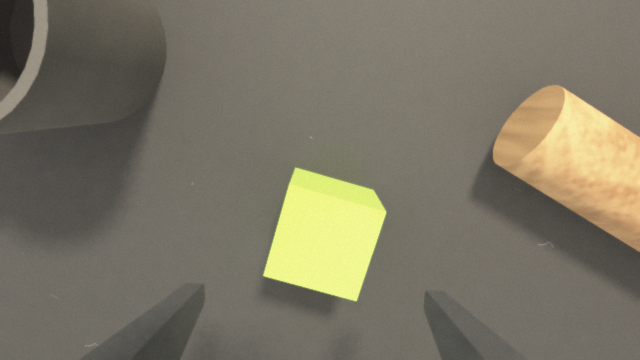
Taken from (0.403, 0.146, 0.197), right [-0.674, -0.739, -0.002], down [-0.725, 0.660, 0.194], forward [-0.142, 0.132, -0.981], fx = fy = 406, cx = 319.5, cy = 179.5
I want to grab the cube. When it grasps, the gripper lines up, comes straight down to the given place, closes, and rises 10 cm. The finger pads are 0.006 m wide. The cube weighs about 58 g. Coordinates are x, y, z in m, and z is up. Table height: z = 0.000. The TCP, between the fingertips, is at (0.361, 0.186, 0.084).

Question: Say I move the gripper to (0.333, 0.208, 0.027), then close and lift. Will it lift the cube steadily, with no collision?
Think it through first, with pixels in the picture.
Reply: Open fingertips: (250, 306) and (396, 310)
Their height above the table: 0.027 m
Way in: clear.
Between the pads: nothing. They close 0.008 m to the side of it.
Answer: No
